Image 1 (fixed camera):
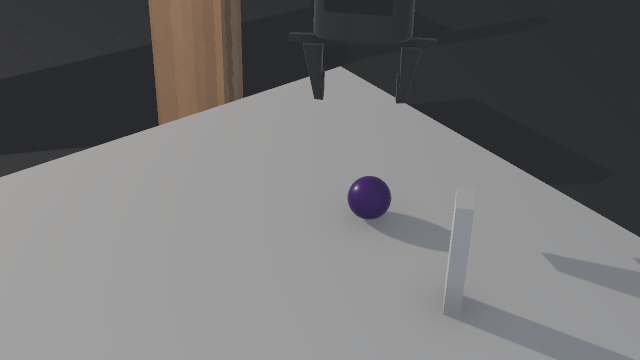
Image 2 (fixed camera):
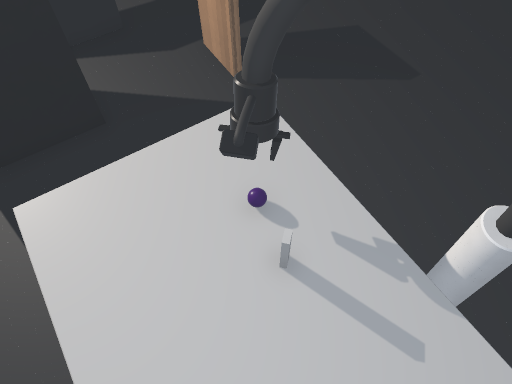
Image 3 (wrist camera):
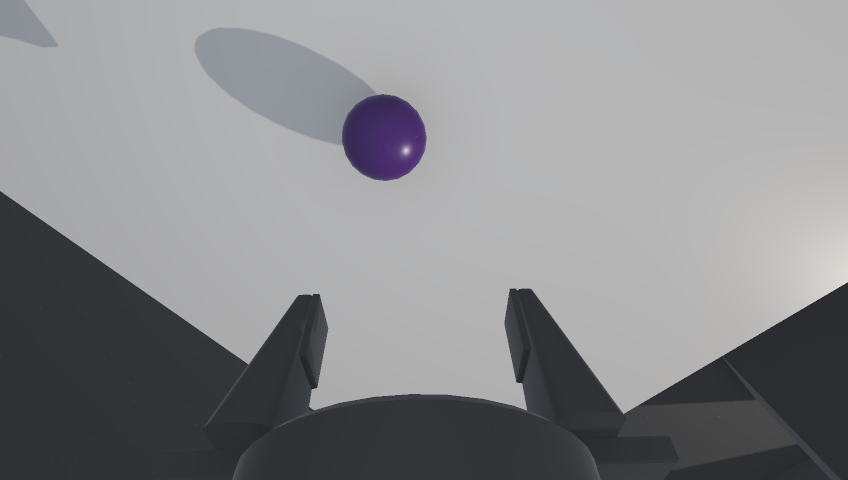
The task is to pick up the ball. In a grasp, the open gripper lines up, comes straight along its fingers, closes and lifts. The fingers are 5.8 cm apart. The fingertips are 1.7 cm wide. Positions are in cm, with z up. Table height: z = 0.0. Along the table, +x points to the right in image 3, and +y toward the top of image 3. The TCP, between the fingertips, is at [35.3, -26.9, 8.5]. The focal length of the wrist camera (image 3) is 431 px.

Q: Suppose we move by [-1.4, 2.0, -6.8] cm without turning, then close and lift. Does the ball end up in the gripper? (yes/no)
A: no
